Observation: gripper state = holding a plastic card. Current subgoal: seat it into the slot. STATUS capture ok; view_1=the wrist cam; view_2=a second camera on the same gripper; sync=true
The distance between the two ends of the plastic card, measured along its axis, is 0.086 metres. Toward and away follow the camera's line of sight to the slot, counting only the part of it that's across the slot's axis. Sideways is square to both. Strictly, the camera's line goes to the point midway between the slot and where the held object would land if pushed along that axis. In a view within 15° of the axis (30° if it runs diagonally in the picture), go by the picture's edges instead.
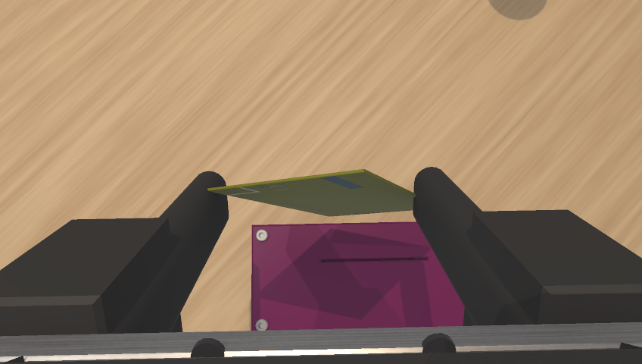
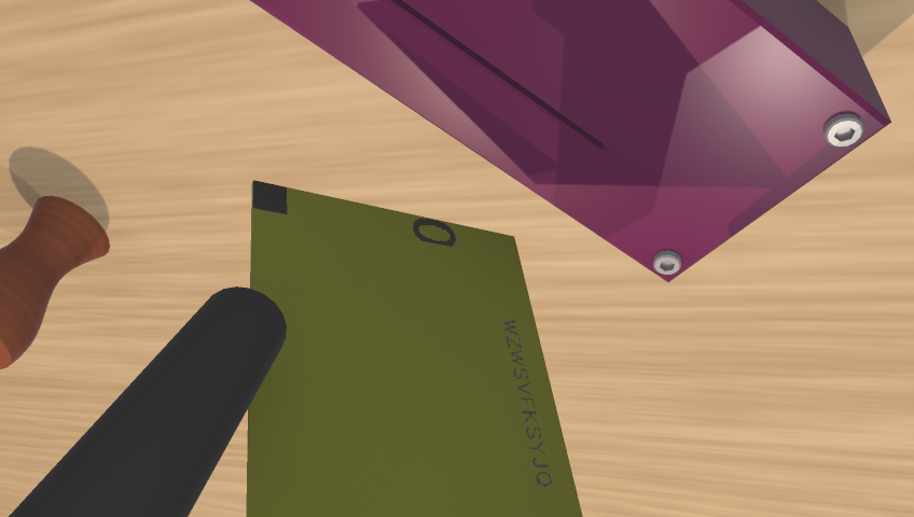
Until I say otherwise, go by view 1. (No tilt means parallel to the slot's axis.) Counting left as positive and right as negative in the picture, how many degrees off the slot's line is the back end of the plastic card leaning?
27.6°

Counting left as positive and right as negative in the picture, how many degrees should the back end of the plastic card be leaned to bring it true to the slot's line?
-27.6°

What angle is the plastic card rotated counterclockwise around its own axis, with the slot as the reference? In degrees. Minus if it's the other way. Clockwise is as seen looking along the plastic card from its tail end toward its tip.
0.0

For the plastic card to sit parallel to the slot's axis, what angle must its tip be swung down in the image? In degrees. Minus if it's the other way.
-0.7

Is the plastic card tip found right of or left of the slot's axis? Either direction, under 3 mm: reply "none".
none

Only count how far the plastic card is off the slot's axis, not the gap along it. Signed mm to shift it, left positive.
1.4 mm

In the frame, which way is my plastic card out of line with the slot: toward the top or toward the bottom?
top
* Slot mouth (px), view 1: [374, 259]
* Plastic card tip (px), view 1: [382, 211]
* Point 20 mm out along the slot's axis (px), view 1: [378, 259]
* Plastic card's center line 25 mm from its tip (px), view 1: [360, 205]
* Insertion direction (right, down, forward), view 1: [0.00, 0.16, 0.99]
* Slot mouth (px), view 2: [495, 71]
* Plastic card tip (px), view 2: [397, 212]
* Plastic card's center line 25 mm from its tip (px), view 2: [412, 329]
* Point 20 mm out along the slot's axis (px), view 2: [471, 123]
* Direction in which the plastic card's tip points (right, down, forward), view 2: [-0.16, -0.84, 0.52]
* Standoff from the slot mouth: 25.7 mm
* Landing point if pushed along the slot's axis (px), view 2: [434, 140]
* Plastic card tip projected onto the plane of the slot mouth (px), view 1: [376, 217]

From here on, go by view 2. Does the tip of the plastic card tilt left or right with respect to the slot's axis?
Left
